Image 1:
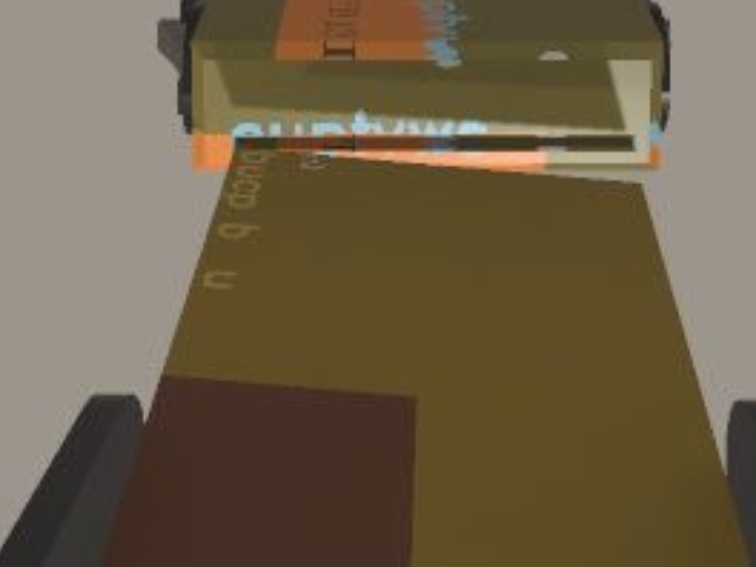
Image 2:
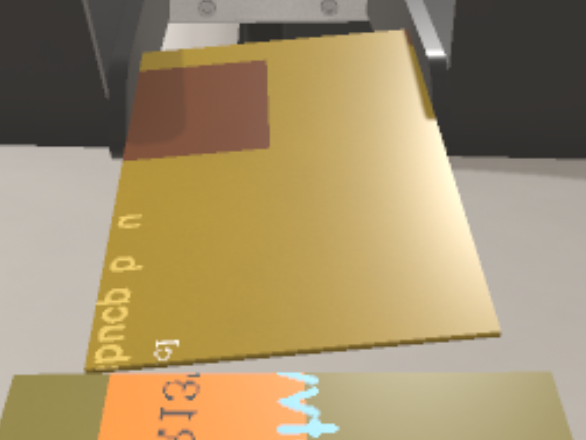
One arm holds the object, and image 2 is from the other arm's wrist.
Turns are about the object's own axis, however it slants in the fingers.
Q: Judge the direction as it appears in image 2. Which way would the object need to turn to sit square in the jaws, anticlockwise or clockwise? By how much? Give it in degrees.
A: 5 degrees clockwise

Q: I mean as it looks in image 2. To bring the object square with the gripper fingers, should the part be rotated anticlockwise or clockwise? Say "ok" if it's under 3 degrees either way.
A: Clockwise
